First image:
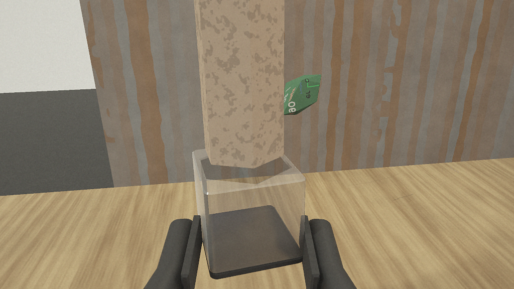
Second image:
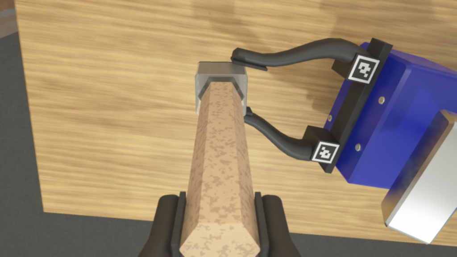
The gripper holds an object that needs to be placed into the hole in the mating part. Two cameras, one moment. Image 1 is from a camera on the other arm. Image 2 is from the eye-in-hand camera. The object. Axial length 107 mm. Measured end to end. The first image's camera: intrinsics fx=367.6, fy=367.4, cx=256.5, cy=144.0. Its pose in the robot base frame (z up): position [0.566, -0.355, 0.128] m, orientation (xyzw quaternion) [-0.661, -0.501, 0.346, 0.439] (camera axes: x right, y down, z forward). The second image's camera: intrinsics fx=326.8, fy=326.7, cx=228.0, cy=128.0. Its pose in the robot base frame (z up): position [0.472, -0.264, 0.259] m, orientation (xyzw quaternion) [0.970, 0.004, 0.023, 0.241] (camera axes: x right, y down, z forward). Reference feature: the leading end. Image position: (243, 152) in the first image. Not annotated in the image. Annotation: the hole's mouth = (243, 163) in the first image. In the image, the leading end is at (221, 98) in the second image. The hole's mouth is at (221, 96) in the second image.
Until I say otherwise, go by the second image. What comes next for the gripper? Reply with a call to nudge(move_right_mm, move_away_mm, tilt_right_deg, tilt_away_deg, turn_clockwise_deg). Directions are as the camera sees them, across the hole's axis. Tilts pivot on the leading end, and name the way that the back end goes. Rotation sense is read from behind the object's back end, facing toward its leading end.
nudge(0.0, 0.0, 0, 0, 0)
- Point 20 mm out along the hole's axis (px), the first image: (241, 91)
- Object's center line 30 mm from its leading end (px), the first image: (239, 38)
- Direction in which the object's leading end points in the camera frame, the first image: [0.02, 0.94, 0.35]
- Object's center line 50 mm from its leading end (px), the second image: (220, 143)
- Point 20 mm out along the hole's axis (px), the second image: (221, 110)
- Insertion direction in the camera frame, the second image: [-0.02, -0.47, 0.88]
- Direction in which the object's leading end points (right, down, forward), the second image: [-0.02, -0.47, 0.88]
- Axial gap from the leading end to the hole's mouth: 0.3 cm
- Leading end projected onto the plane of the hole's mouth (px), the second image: (221, 96)
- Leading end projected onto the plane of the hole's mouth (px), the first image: (243, 163)
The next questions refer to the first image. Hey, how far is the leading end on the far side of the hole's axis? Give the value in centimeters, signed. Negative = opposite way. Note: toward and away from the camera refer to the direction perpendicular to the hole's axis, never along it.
0.0
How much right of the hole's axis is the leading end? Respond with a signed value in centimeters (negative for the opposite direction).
0.0
